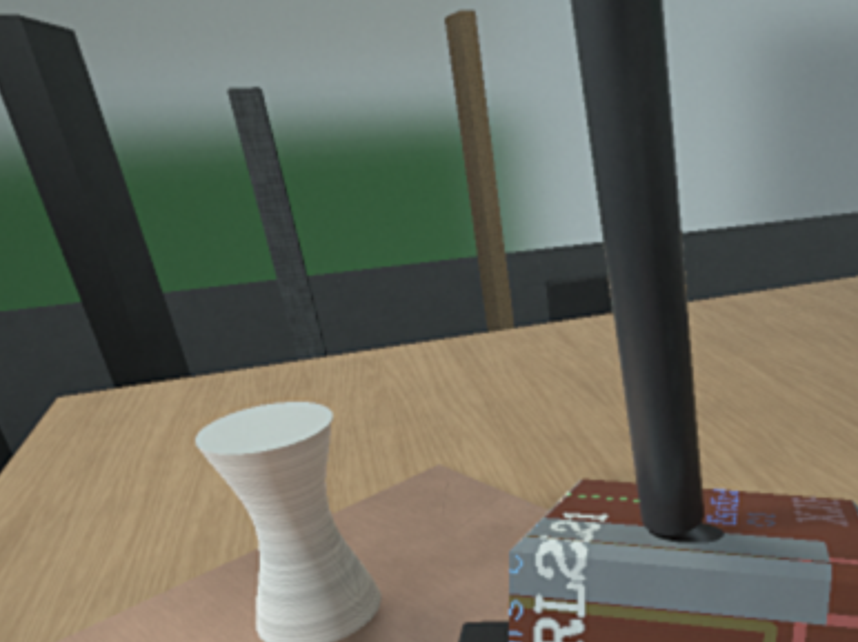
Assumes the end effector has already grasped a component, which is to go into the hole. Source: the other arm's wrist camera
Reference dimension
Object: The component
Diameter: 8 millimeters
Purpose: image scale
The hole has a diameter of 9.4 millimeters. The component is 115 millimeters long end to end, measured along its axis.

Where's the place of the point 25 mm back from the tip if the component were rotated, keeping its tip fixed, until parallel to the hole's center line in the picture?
x=684, y=310

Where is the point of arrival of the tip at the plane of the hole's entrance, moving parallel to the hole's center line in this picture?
x=672, y=527

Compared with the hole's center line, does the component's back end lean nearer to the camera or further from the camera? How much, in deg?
Nearer, 20°

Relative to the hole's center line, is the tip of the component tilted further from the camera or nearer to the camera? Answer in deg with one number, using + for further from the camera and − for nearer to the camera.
20

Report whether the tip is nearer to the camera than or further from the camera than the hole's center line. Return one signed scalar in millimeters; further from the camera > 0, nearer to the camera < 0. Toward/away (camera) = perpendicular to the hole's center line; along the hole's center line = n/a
1.2

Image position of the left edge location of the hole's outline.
x=648, y=529

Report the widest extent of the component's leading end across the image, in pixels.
64 px

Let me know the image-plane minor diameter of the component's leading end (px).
37 px

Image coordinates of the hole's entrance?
x=686, y=531

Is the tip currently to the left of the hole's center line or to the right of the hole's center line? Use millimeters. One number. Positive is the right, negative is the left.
-1.8

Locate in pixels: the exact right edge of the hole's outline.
x=724, y=533

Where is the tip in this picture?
x=672, y=515

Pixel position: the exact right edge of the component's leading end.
x=704, y=514

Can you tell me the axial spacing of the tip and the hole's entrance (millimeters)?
1.6 mm

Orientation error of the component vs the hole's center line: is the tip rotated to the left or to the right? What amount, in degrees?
Right, 7°

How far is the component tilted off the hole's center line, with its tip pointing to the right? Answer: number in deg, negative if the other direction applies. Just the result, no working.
7
